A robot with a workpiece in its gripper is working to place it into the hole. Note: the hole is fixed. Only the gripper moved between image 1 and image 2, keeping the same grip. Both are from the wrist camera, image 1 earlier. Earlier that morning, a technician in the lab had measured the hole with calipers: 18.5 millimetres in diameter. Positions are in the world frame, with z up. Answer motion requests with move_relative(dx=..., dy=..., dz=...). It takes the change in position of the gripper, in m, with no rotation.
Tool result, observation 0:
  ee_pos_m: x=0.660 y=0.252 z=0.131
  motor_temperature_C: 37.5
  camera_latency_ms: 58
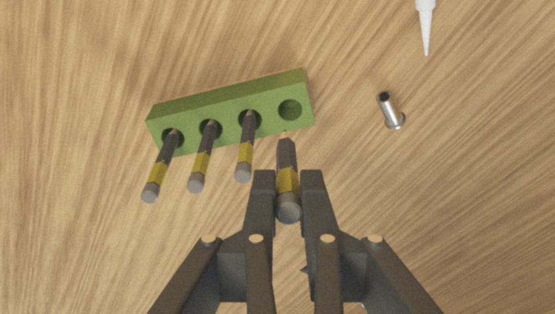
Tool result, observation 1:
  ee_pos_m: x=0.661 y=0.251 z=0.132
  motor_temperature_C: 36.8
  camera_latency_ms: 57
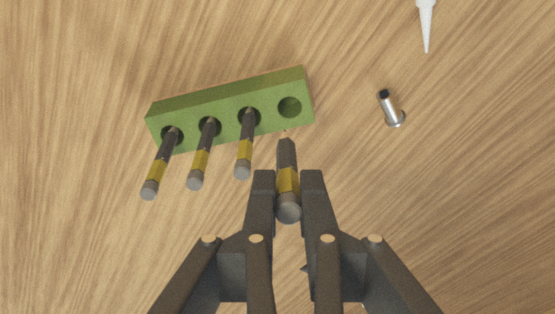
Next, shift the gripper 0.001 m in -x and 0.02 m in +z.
move_relative(dx=-0.001, dy=0.000, dz=0.020)
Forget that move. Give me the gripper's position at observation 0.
x=0.660 y=0.252 z=0.131
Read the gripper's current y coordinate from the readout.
0.251
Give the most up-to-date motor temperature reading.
36.8 C
